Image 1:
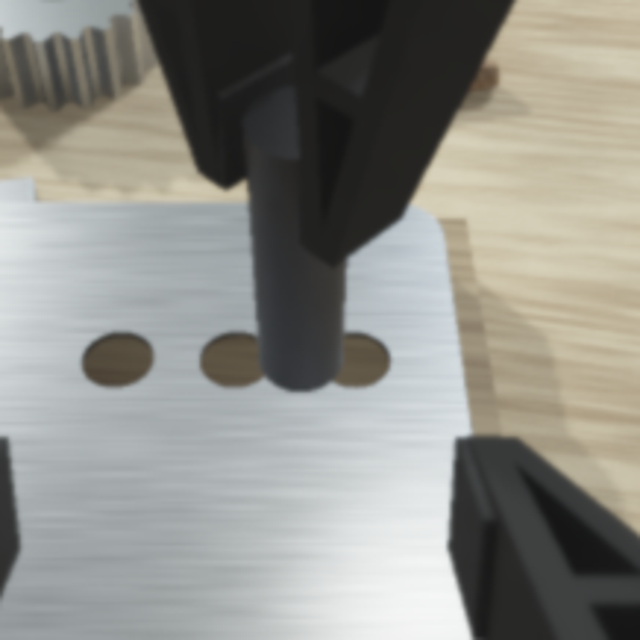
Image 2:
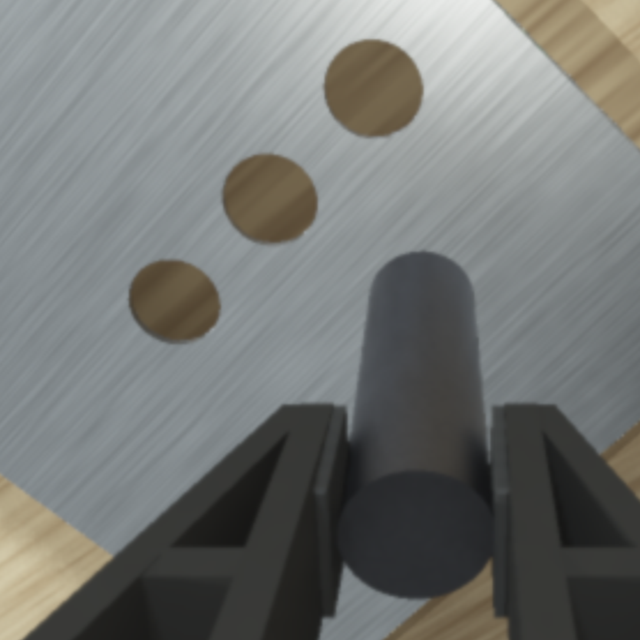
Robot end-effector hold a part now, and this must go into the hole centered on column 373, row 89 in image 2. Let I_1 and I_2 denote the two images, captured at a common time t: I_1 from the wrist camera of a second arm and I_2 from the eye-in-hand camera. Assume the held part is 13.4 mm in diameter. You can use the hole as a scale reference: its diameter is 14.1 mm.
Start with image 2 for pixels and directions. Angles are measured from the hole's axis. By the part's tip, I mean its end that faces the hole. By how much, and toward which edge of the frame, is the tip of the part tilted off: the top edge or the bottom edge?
3° toward the top edge
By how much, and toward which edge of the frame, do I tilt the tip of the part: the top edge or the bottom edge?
3° toward the bottom edge
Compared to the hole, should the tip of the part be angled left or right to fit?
Right.
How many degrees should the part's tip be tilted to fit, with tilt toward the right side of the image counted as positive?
2°
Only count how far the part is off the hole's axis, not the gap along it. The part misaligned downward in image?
Yes
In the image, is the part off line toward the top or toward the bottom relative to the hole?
Toward the bottom
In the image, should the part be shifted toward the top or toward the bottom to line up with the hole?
Toward the top
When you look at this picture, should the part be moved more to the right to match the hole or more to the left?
left
